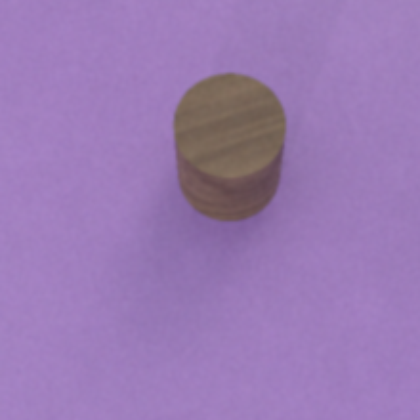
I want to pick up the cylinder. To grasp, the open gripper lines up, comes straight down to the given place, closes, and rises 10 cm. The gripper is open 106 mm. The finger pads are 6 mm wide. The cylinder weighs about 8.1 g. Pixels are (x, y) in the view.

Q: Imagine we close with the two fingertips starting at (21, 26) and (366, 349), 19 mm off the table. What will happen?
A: It slips out as the fingers close.
